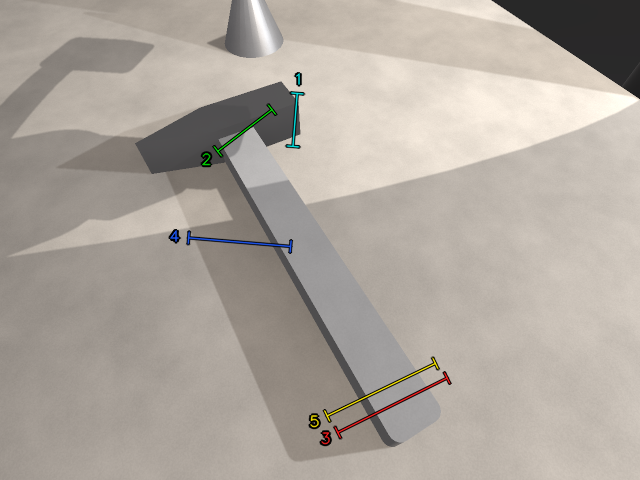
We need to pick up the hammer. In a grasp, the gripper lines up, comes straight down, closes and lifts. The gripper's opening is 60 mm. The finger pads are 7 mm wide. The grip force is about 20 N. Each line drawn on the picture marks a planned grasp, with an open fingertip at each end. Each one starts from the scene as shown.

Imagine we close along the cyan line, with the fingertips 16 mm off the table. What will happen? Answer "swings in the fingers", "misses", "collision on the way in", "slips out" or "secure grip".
slips out

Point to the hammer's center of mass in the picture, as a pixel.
[242, 138]

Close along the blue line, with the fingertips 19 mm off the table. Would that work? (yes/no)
no
